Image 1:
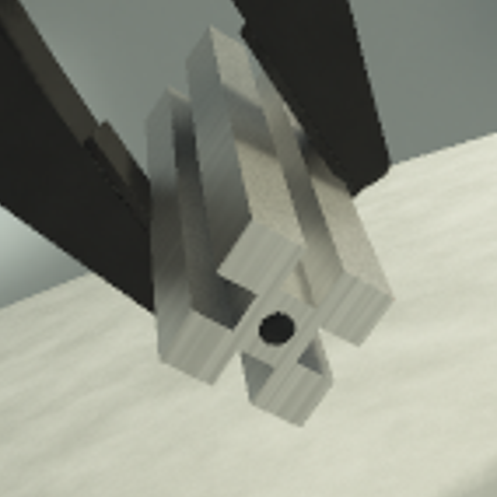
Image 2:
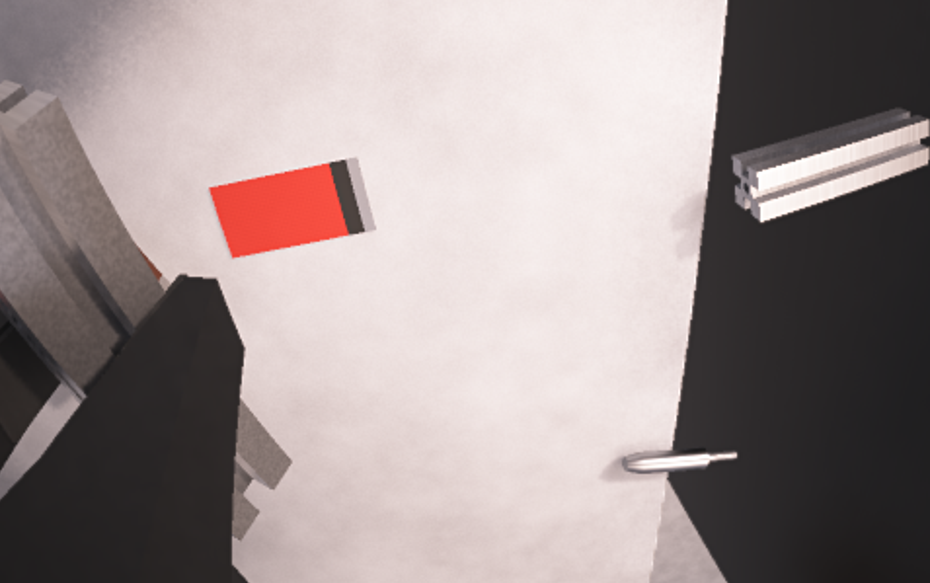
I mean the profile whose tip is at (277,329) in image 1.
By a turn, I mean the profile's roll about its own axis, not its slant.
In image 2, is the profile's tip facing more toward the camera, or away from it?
Away
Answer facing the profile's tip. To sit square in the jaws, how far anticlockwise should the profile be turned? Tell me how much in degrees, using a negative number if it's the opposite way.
-22.1
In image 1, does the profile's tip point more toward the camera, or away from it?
Toward
